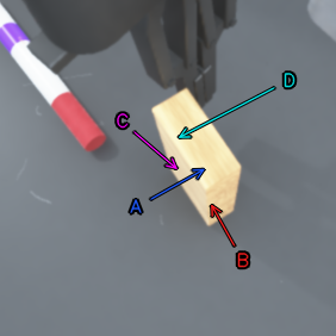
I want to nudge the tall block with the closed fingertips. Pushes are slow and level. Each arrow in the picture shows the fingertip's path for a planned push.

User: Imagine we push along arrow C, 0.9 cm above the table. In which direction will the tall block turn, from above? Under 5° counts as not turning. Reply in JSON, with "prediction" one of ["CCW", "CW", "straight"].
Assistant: {"prediction": "straight"}
